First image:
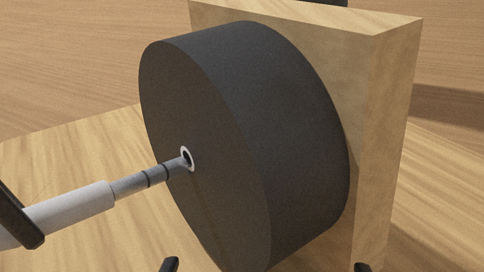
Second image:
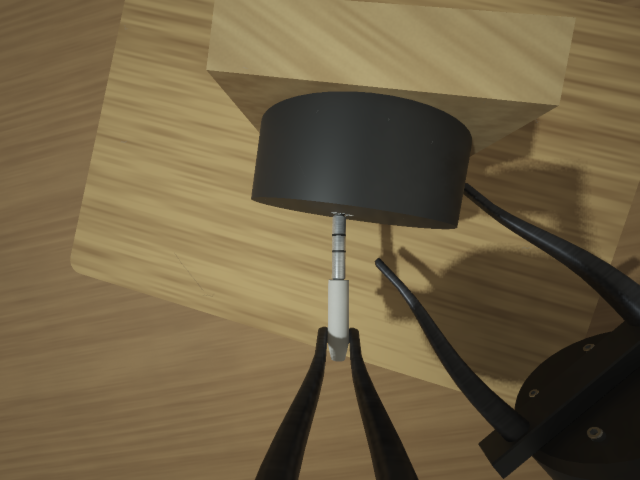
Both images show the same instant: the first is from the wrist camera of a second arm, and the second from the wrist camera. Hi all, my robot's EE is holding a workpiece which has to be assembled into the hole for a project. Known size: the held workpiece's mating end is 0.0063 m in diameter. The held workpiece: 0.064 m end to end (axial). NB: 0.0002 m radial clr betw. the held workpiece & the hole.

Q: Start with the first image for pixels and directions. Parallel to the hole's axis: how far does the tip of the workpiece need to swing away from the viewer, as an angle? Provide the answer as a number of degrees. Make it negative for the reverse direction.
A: -12
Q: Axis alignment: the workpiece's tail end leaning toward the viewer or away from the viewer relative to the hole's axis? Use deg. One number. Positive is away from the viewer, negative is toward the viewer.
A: -12
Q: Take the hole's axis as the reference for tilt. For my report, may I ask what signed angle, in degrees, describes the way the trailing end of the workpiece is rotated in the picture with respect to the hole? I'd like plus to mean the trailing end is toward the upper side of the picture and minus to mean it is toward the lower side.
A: +2°
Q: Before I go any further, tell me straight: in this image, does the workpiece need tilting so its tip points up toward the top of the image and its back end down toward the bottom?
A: Yes
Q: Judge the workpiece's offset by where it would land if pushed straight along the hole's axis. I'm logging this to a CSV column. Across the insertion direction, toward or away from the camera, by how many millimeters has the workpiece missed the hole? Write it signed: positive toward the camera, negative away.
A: -2.8
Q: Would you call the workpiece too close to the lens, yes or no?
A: No
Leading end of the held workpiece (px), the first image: [185, 163]
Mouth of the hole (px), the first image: [187, 158]
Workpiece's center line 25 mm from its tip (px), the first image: [122, 188]
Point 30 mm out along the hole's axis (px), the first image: [106, 194]
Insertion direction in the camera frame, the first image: [0.81, -0.35, 0.47]
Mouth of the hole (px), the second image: [342, 214]
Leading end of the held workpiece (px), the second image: [339, 215]
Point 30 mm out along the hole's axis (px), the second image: [332, 278]
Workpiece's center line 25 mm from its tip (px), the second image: [338, 269]
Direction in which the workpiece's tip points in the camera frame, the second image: [0.02, -0.99, 0.11]
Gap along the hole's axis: 0.6 mm
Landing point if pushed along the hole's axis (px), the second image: [339, 214]
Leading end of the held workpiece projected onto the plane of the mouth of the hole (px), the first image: [186, 163]
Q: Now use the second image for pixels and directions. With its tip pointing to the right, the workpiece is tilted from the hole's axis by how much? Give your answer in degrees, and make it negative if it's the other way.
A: -8
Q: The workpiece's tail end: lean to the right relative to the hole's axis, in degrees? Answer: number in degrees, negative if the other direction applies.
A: 8
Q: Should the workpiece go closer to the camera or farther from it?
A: Closer
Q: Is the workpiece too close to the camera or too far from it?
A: Too far
